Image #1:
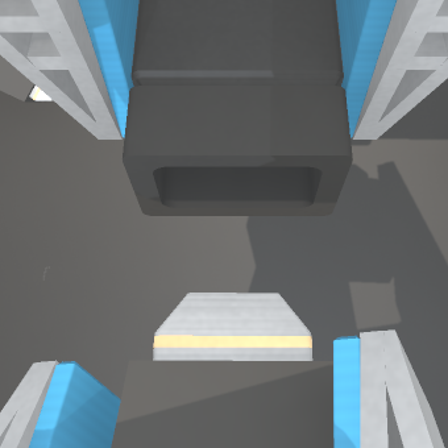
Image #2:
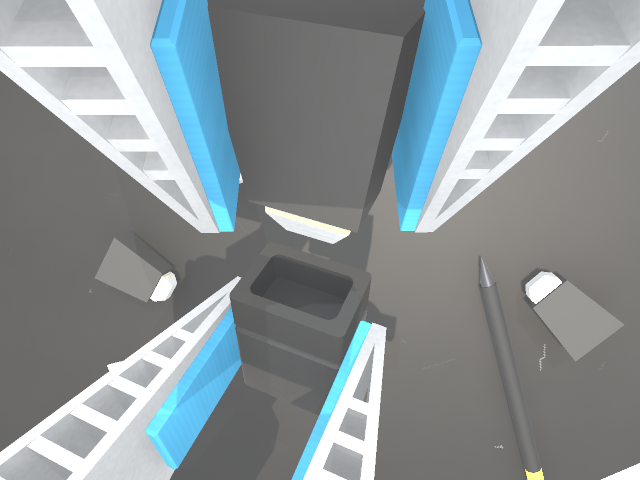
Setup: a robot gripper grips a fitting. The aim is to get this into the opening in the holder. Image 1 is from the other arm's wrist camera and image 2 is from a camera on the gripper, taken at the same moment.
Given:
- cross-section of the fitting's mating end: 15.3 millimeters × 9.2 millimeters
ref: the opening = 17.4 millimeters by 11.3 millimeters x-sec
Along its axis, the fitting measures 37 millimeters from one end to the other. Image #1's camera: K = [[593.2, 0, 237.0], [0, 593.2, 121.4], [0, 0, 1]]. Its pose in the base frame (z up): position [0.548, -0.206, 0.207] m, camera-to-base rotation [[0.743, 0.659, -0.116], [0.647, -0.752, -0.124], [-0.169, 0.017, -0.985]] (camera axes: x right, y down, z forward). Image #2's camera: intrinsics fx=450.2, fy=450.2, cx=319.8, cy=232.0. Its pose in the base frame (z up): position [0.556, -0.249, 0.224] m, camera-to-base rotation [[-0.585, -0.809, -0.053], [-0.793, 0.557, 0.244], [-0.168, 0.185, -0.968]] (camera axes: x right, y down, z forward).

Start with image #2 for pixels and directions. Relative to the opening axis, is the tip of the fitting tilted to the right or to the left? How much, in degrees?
0 deg

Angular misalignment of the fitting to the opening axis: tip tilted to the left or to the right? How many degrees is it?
0 deg
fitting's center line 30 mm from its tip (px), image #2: (317, 60)
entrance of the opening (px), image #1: (237, 189)
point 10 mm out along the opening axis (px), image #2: (301, 246)
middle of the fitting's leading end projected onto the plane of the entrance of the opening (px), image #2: (314, 268)
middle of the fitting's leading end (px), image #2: (315, 227)
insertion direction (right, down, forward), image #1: [0.00, -0.87, 0.49]
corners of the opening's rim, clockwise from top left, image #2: (274, 252), (356, 278), (334, 322), (246, 291)

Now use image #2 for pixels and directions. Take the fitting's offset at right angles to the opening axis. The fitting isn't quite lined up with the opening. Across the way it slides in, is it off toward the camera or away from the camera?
away

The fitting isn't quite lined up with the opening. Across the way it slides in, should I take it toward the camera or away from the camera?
toward
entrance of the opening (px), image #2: (302, 284)
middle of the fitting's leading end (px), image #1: (233, 299)

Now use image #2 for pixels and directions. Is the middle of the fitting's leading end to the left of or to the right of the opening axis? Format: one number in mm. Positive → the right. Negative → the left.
2.4

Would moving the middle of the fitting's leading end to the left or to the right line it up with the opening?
left

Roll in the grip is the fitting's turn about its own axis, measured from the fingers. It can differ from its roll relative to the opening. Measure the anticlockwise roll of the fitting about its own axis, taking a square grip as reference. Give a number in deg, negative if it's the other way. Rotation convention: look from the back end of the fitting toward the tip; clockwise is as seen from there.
-23
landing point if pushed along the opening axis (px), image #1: (233, 205)
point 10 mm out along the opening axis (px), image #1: (237, 281)
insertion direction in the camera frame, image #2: [-0.02, 0.75, 0.66]
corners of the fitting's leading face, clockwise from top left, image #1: (187, 292), (279, 292), (276, 305), (191, 305)

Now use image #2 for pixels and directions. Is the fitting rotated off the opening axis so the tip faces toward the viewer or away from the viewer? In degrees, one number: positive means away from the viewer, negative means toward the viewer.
0

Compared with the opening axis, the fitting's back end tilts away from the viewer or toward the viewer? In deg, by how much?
0 deg
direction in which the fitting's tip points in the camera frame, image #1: [0.00, -0.87, 0.50]
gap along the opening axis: 10.7 mm
